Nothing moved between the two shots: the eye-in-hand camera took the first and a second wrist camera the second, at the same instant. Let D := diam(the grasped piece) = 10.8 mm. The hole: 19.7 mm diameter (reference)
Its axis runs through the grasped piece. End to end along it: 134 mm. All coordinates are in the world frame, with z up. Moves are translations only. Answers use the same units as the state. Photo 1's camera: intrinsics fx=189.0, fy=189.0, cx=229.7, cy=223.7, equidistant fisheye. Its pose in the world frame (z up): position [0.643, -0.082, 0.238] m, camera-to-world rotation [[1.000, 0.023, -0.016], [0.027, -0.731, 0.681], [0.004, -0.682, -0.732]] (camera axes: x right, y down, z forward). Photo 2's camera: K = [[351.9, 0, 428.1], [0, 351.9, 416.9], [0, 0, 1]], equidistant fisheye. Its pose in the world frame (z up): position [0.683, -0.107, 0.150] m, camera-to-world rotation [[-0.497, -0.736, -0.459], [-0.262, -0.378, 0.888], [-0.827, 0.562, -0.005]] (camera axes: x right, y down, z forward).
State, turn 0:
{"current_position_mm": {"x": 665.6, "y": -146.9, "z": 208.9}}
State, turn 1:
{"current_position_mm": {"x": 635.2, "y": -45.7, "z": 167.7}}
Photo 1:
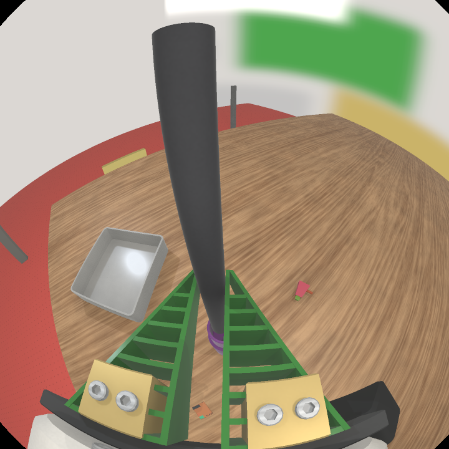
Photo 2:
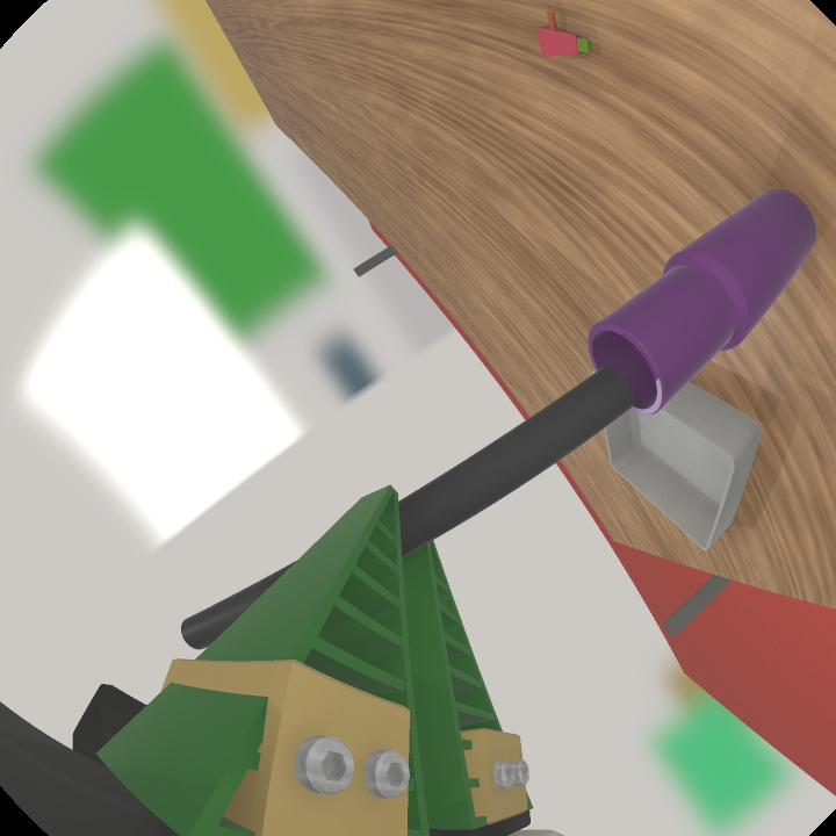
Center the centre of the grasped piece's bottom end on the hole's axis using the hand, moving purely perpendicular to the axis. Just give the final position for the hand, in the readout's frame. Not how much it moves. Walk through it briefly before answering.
Now at {"x": 635.2, "y": -45.7, "z": 167.7}
Move by {"x": 2.6, "y": 0.0, "z": 0.0}
x: 635.2 + 2.6 = 637.8
y: -45.7 + 0.0 = -45.7
z: 167.7 + 0.0 = 167.7
Final answer: {"x": 637.8, "y": -45.7, "z": 167.7}
